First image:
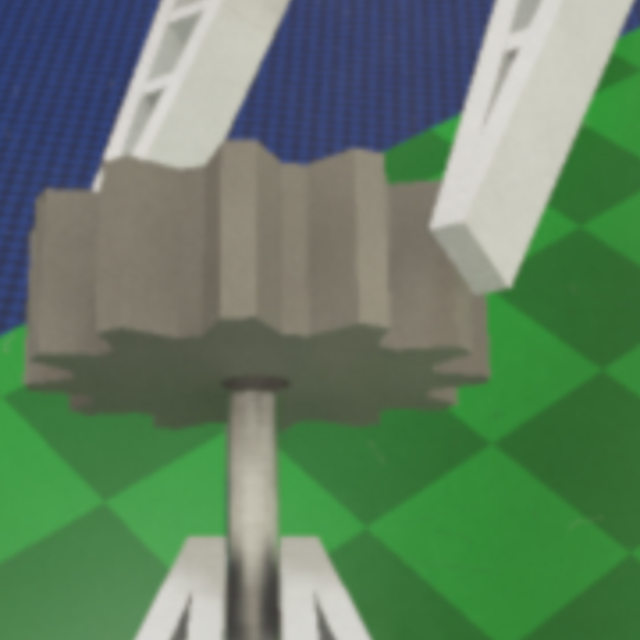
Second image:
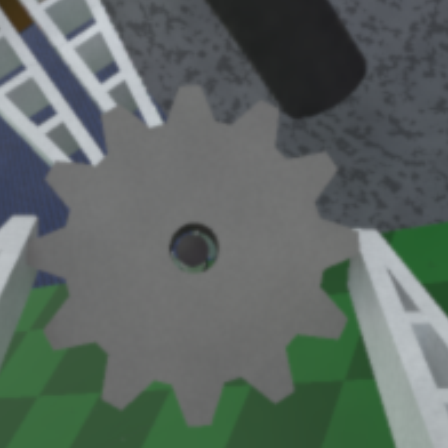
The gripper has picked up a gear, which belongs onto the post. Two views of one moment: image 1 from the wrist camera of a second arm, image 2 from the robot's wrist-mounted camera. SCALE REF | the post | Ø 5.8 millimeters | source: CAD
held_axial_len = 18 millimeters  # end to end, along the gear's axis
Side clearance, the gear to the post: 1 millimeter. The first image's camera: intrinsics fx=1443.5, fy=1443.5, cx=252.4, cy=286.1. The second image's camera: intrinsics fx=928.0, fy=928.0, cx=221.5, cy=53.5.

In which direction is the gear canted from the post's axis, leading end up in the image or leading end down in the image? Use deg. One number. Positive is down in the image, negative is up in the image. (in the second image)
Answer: 0
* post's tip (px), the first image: (252, 397)
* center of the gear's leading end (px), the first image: (255, 384)
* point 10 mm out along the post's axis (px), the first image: (252, 311)
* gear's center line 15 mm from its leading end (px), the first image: (255, 256)
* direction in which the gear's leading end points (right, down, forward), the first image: [0.00, 0.95, -0.31]
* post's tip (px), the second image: (192, 250)
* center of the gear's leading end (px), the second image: (194, 254)
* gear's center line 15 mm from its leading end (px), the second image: (194, 249)
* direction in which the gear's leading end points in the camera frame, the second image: [-0.03, 0.26, 0.96]
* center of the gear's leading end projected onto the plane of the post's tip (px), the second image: (194, 254)
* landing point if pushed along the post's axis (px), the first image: (255, 399)
